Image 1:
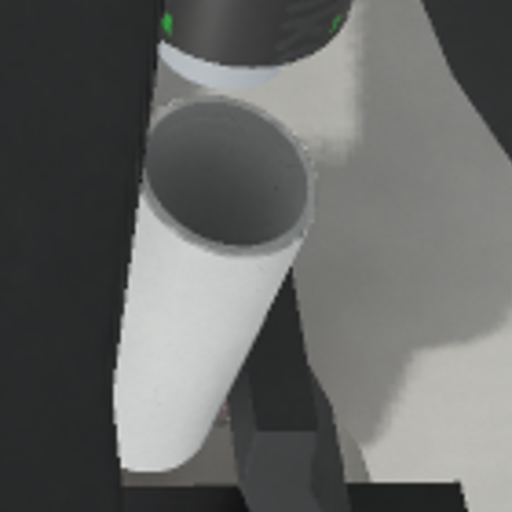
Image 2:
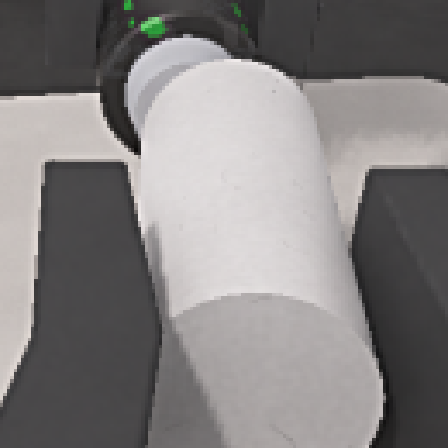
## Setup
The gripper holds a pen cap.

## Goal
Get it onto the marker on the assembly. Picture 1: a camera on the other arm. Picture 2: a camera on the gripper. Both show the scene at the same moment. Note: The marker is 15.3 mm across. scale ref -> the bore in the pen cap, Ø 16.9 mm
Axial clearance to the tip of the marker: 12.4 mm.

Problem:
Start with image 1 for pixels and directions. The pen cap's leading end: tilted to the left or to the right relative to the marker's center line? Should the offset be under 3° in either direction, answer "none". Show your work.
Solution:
Leading end at [225, 170]
50 mm back along its center line: [141, 385]
If it were straight, that would be at [173, 389]
The difference has a component of 31.9 px to the left
At about 8.13 px/mm, that's 31.9 / 8.13 = 3.9 mm
Its rear end leans asin(3.9 / 50) = 4° that way, so its leading end points to the right
Answer: right
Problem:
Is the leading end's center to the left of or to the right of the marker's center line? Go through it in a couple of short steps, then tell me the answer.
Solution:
Leading end at [225, 170], marker at [213, 64]
Gap along the axis ≈ 12.4 mm
Pushed straight on, it lands at [243, 99]
Its miss has a component of 36.9 px to the right
Scale that way ≈ 10.5 px/mm
Offset = 36.9 / 10.5 = 3.5 mm
Answer: right
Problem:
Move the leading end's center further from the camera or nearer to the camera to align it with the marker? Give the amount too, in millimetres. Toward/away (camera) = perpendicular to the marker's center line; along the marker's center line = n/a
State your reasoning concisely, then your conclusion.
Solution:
Image 1: leading end at [225, 170], marker at [213, 64]
Image 2: leading end at [228, 139], marker at [193, 131]
Let g be the gap along the axis, d the offset away from image 1's camera, and s the offset to the right in image 1
s ≈ 3.5 mm
In image 1 it looks 10.2 mm out along the axis: 0.62 g - 0.79 d + 0.02 s = 10.2
In image 2 it looks 1.9 mm out along the axis: 0.39 g + 0.92 d + 0.01 s = 1.9
Solving: g = 12.3 mm, d = -3.2 mm
Answer: further, 3.2 mm
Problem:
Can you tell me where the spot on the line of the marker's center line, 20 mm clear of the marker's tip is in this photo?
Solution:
[189, 176]
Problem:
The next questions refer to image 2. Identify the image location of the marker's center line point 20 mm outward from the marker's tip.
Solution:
[210, 199]
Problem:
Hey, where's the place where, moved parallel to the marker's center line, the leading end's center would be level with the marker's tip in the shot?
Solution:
[216, 100]
